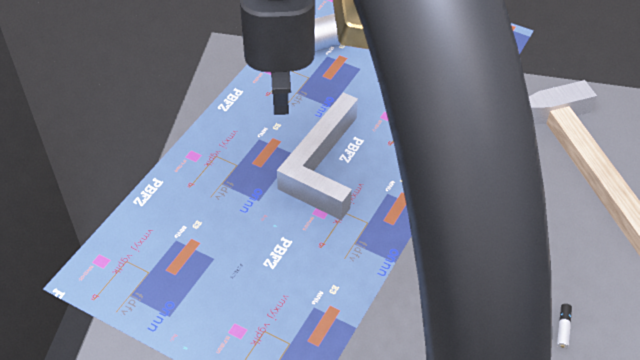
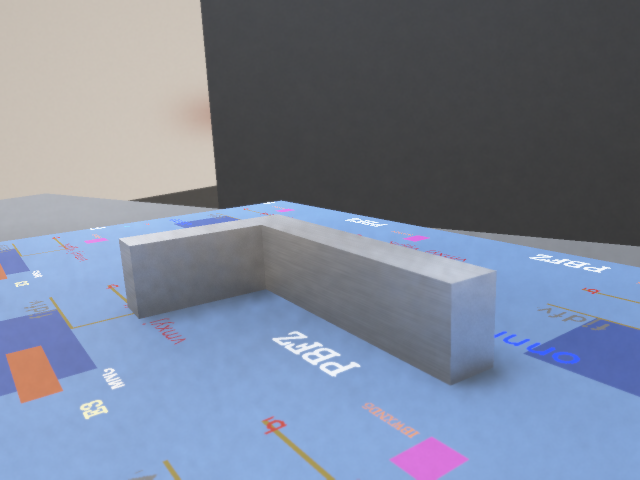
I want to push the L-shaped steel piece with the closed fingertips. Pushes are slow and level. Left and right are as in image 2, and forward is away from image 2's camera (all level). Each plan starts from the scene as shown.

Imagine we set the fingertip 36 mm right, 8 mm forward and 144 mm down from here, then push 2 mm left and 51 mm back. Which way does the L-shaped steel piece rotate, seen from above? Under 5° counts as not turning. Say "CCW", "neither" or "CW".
CCW

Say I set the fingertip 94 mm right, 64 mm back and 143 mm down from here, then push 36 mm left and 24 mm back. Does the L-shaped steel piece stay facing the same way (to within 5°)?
No.

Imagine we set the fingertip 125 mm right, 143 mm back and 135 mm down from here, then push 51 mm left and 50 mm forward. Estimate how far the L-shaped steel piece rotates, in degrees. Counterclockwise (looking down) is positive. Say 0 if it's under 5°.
0

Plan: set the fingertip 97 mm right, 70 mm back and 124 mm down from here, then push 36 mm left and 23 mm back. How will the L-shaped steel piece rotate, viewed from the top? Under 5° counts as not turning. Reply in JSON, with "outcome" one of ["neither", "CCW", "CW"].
{"outcome": "CW"}

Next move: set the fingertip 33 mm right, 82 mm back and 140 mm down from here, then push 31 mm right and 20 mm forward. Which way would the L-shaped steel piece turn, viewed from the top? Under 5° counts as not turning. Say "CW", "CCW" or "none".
CCW

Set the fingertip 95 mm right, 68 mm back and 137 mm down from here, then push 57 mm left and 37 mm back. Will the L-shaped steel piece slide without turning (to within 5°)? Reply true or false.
false

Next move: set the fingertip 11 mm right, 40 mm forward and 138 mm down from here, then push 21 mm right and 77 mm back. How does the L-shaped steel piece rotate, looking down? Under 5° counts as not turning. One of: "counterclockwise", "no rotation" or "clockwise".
no rotation

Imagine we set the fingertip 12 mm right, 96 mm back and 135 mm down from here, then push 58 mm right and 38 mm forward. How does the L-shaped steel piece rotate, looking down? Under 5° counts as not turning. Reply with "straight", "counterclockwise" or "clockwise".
counterclockwise

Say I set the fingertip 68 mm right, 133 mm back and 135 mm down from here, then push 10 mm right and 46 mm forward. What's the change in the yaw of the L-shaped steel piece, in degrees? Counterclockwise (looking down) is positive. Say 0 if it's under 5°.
18

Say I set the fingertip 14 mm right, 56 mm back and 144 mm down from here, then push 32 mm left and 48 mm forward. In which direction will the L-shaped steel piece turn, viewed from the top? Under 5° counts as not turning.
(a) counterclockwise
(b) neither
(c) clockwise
c

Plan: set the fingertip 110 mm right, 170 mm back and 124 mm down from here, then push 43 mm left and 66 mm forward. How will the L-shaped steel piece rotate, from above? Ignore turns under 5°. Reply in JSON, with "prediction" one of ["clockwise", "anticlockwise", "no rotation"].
{"prediction": "no rotation"}

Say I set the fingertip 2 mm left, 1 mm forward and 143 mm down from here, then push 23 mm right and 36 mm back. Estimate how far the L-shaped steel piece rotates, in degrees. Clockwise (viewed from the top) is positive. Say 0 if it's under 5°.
0

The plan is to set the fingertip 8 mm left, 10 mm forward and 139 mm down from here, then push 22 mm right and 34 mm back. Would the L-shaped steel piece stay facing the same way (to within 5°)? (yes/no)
yes
